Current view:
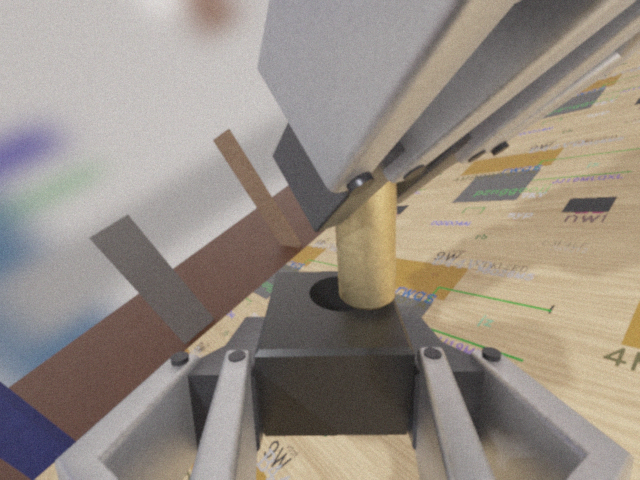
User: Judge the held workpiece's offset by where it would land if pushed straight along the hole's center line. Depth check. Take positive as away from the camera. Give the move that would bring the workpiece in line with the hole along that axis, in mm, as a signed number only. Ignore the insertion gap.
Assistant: +3.3
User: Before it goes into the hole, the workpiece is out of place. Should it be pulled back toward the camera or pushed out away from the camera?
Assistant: Pushed out
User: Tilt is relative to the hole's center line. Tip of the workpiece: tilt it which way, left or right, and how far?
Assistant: 3.1° to the left
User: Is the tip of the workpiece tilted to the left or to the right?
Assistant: The tip is tilted to the right.
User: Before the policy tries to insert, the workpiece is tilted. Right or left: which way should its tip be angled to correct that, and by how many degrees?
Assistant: Left, 3.1 degrees
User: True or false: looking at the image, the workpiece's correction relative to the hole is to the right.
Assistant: False
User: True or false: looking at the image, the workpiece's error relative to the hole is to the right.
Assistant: True
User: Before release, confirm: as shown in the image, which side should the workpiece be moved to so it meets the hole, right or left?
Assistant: Left
